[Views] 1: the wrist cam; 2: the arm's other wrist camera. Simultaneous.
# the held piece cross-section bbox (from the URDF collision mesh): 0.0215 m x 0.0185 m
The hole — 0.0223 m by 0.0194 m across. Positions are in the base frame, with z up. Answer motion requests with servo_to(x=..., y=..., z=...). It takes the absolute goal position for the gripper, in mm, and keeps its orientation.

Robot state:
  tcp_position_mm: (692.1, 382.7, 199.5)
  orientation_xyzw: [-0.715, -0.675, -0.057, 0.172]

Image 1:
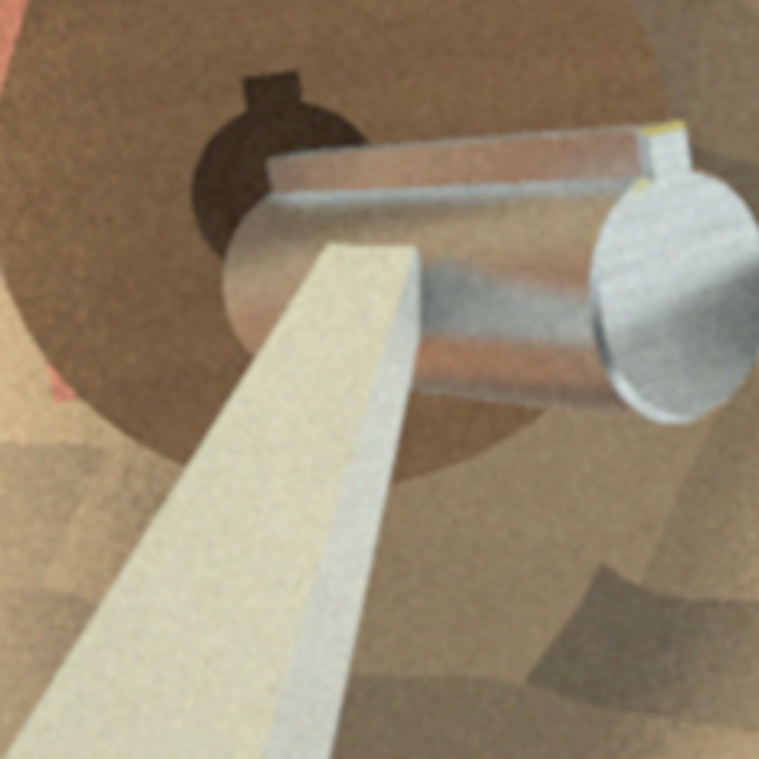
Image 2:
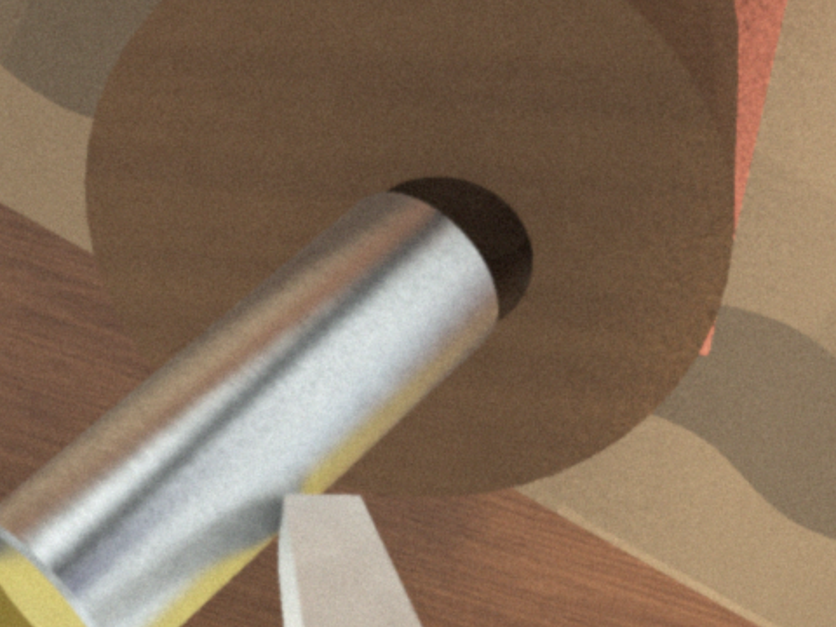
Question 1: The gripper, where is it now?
(692.1, 382.7, 199.5)

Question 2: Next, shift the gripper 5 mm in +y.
servo_to(x=692.1, y=387.7, z=199.5)
